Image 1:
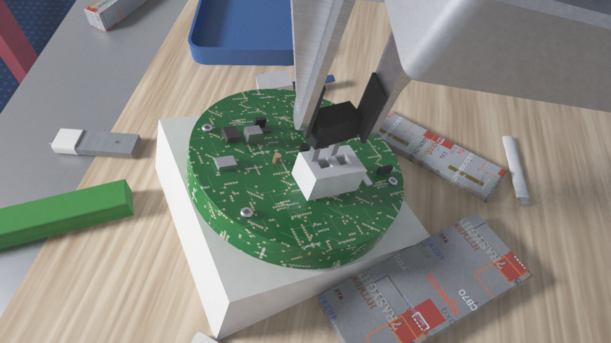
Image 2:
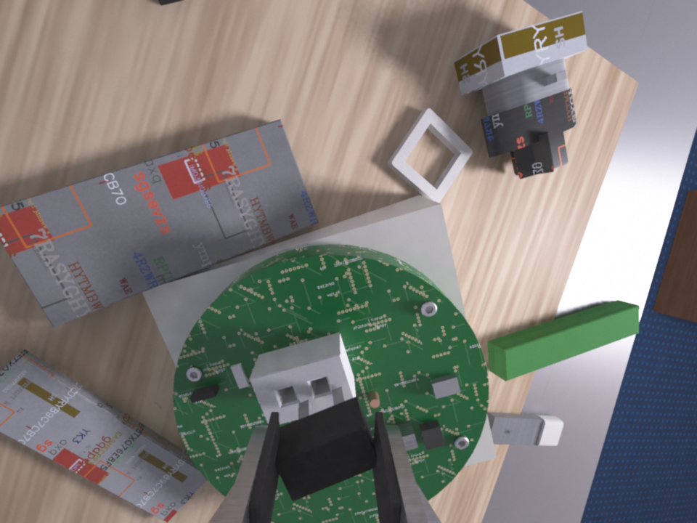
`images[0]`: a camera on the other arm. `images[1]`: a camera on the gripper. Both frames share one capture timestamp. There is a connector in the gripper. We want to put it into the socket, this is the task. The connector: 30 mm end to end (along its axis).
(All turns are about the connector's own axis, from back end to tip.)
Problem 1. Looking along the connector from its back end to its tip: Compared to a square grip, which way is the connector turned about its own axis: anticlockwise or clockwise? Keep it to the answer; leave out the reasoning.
anticlockwise
